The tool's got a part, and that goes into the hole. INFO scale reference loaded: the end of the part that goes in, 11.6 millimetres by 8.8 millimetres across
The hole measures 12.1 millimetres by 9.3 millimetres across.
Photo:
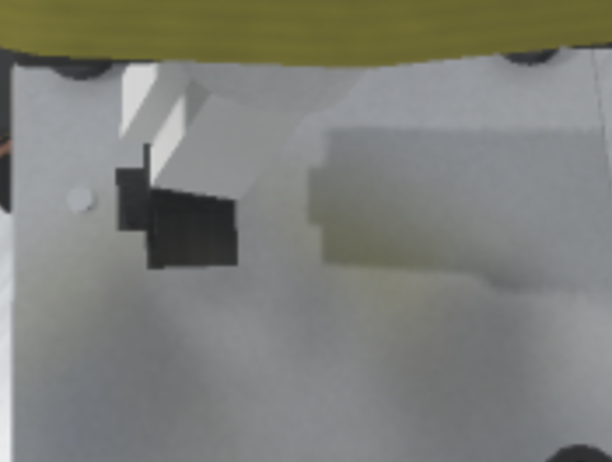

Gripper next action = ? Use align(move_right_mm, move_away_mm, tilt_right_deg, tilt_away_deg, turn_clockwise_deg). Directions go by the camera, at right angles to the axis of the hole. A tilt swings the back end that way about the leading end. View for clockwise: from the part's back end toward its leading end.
align(-0.9, -0.8, -19, 4, -3)
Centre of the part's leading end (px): (195, 121)
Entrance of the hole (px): (190, 196)
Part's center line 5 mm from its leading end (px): (216, 89)
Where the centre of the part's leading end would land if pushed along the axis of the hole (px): (201, 187)
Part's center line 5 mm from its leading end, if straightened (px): (192, 85)
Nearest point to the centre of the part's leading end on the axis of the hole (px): (183, 131)
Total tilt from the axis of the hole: 19°
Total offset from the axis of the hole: 1.2 mm
